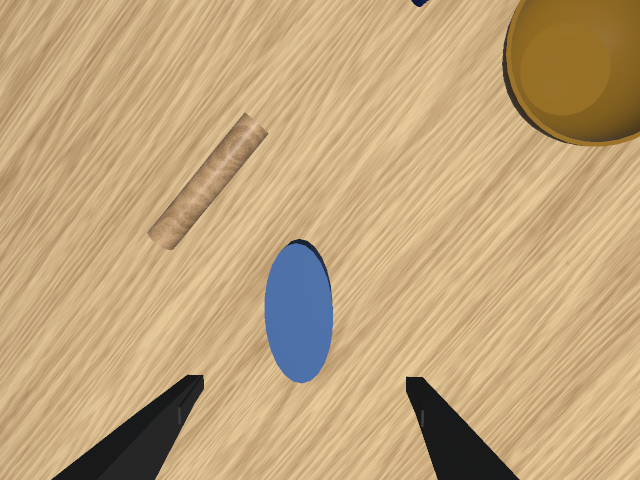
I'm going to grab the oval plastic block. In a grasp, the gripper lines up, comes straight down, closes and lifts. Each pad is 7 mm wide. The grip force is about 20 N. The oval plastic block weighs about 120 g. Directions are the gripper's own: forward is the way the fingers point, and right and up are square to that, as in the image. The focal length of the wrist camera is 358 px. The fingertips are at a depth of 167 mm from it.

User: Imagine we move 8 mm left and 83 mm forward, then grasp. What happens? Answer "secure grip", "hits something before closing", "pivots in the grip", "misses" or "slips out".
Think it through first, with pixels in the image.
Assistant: Open fingertips: (233, 322) and (368, 323)
Their height above the table: 42 mm
Way in: clear.
Between the pads: nothing. They close 10 mm short of it.
Answer: misses

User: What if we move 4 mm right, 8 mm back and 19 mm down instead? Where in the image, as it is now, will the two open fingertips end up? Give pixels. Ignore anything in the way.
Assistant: (207, 429) and (417, 432)

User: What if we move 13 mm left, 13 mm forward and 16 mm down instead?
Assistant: (188, 399) and (374, 401)

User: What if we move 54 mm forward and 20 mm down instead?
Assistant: (234, 369) and (385, 370)

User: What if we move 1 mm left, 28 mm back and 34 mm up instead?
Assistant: (174, 333) and (422, 335)

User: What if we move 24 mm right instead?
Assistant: (254, 382) and (457, 384)

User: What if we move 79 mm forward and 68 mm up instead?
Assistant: (240, 226) and (382, 226)

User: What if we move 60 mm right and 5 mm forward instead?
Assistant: (332, 377) and (530, 379)
